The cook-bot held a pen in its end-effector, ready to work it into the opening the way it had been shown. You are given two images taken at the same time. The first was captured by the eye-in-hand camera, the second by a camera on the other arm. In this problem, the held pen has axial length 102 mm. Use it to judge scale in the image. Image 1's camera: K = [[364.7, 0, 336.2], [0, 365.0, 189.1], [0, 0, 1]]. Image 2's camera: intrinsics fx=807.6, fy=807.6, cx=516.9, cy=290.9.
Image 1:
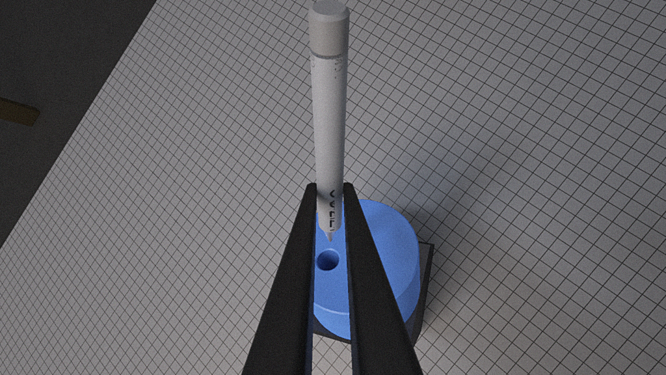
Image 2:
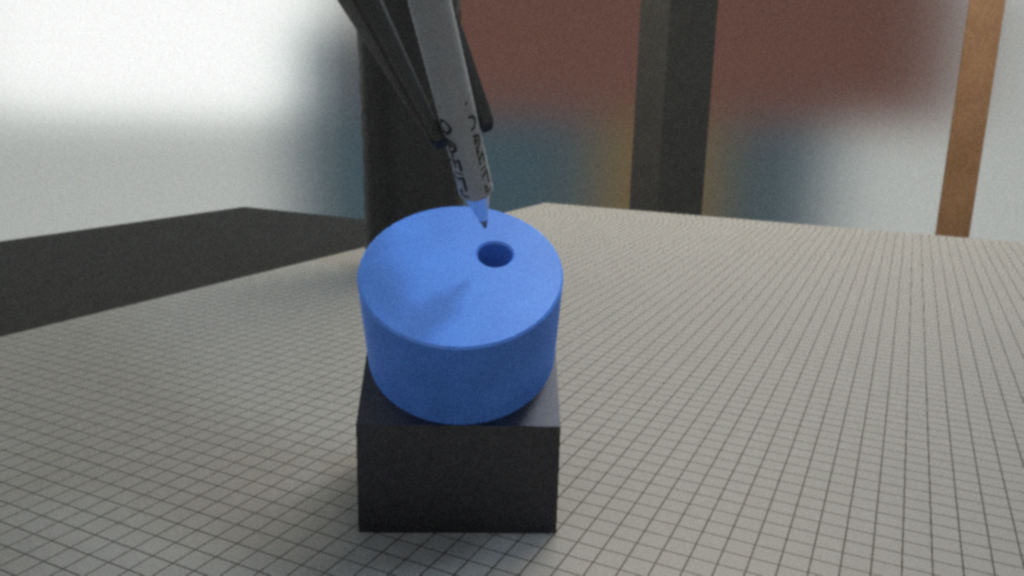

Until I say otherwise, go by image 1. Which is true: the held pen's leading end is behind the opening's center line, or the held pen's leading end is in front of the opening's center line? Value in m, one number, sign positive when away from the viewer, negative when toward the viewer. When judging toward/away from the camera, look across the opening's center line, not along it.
0.000
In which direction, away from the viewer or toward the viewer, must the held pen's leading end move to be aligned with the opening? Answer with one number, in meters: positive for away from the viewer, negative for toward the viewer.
0.000
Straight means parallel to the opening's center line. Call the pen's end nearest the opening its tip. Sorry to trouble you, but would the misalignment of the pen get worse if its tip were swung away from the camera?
Yes
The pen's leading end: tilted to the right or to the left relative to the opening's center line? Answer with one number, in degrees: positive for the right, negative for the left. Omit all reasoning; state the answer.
-10.4
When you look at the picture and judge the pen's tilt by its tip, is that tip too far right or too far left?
The tip is too far left.
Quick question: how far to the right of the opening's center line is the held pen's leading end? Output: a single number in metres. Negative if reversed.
0.004
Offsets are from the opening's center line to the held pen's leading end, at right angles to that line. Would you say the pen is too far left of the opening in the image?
No
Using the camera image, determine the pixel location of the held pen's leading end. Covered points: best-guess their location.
[330, 241]
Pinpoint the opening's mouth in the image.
[327, 259]
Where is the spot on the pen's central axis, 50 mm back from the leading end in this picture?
[329, 163]
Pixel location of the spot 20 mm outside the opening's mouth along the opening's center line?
[318, 236]
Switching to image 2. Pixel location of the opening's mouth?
[494, 253]
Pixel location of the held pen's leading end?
[485, 227]
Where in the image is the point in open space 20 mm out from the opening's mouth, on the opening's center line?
[496, 202]
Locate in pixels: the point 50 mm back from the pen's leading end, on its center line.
[449, 82]
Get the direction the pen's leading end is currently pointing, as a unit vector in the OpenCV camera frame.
[0.15, 0.65, 0.74]
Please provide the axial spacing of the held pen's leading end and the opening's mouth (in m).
0.013 m
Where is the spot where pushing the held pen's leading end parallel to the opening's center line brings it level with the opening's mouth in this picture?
[484, 260]
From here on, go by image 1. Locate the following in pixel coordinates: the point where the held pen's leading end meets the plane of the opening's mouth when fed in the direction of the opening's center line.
[335, 255]
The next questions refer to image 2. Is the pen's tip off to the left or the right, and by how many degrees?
The right, 10.7°
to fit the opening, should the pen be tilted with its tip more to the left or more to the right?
left
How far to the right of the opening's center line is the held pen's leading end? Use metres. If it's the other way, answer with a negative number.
-0.003
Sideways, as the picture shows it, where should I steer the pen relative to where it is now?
Further right
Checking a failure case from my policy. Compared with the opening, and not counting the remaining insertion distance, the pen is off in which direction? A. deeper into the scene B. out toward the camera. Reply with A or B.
B
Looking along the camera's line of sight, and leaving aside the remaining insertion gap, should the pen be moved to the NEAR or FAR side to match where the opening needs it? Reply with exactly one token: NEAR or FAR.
FAR
